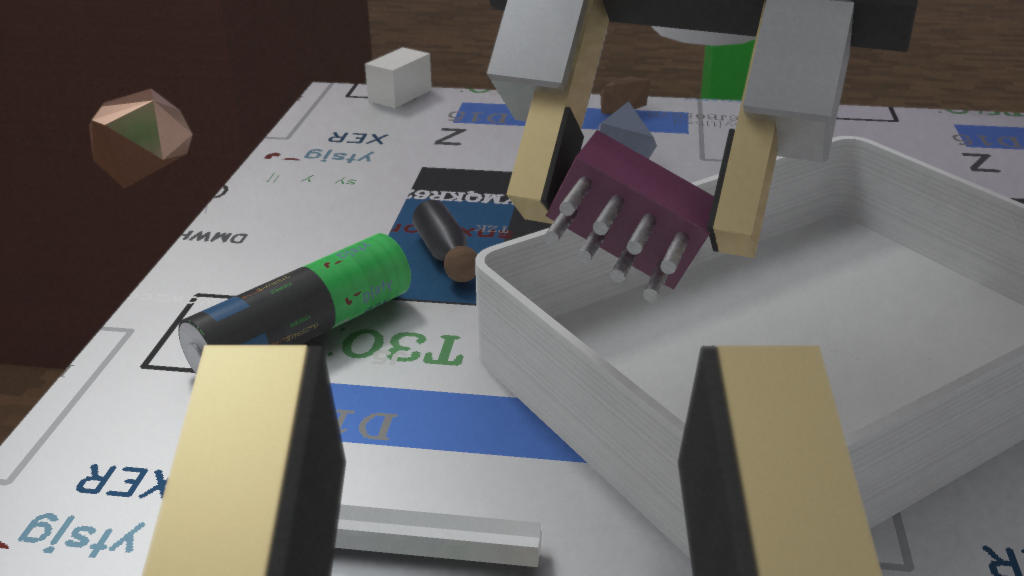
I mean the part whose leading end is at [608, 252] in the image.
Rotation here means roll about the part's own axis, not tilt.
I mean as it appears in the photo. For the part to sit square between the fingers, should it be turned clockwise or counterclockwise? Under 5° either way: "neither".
Counterclockwise
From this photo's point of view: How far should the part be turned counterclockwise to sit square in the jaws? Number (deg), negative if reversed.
+24
